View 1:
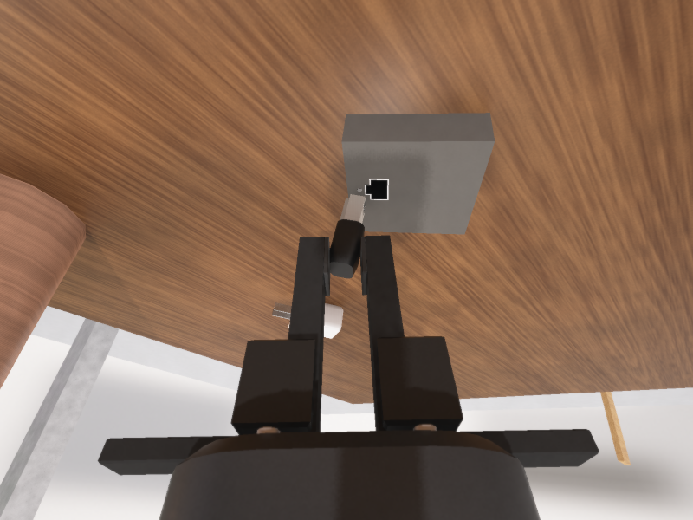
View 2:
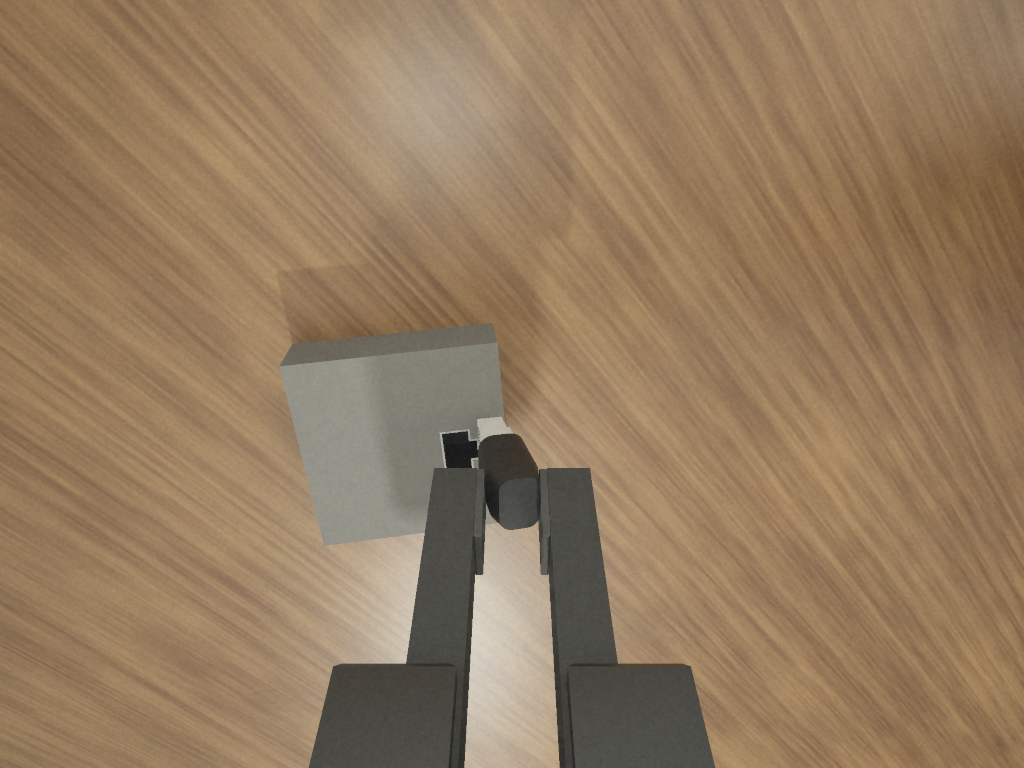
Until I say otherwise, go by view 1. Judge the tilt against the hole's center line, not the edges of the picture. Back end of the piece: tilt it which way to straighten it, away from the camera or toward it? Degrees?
Toward the camera, 2.9°

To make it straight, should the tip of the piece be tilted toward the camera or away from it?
The tip should be tilted 2.9° away from the camera.

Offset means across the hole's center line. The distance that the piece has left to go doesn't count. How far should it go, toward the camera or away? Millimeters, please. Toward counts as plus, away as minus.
+6.2 mm

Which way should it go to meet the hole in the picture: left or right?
Right

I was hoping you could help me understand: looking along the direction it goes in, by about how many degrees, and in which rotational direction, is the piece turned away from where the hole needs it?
4.1° clockwise

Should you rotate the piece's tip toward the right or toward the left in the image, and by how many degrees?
Toward the left, 6.3°

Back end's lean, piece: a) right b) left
b

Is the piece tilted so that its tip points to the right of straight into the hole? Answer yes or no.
yes
